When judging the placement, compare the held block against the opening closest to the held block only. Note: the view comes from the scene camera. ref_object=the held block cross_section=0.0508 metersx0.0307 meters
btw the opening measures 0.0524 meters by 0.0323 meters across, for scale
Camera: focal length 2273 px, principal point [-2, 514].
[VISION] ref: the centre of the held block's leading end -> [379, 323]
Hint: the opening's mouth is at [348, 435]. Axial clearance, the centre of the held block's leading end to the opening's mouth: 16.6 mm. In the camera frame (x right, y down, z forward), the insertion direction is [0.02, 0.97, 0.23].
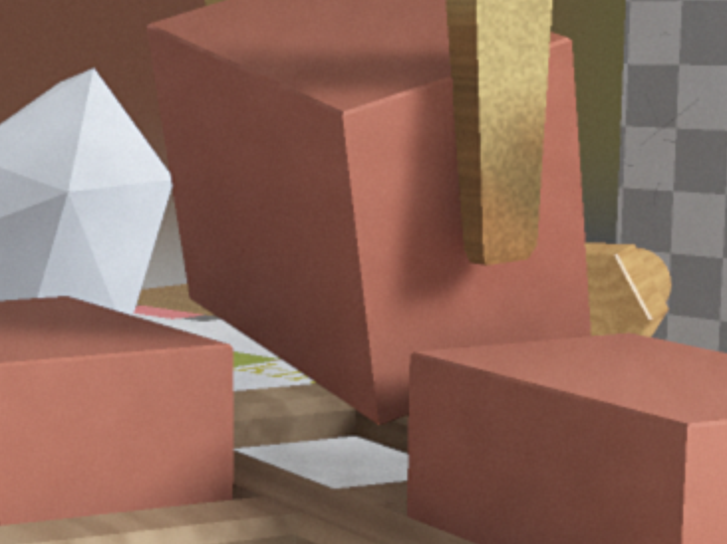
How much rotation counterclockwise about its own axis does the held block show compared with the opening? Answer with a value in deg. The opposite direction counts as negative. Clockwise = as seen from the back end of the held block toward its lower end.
0

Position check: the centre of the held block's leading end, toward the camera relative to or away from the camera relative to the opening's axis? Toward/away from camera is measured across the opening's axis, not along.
toward

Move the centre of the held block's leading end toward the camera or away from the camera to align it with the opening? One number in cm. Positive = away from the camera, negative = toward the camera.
0.67

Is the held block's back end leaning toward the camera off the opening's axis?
yes

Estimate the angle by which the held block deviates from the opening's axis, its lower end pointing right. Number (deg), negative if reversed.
7

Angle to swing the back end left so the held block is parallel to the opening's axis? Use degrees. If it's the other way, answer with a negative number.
-7

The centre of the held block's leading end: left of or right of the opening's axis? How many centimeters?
right, 0.38 cm
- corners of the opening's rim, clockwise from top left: [160, 414], [355, 396], [560, 459], [340, 483]
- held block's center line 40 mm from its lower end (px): [345, 32]
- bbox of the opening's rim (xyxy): [160, 396, 560, 483]
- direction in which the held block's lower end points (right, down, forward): [0.18, 0.86, 0.47]
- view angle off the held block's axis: 65°
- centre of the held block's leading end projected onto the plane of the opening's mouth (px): [377, 445]
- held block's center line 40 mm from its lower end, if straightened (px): [384, 13]
